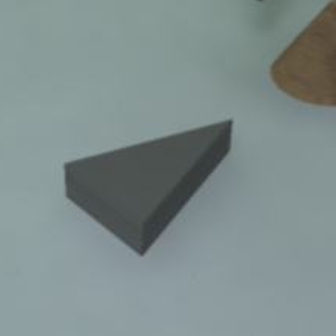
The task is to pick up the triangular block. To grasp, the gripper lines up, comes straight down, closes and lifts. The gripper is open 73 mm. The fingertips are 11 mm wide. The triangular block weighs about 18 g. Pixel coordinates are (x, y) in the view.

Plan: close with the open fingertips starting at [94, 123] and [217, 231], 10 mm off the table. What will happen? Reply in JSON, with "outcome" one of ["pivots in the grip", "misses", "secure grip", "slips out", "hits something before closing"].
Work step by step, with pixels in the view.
Way in: clear.
The fingers overlap it by 6 mm from their tips.
Width at the pads: 29 mm
Once gripped, the pads press on it about 20° from head-on.
Weight: about 18 g
Center of mass: [148, 183], 2 mm horizontally from the middle of where it's gripped
The pads can hold that.
Answer: {"outcome": "secure grip"}
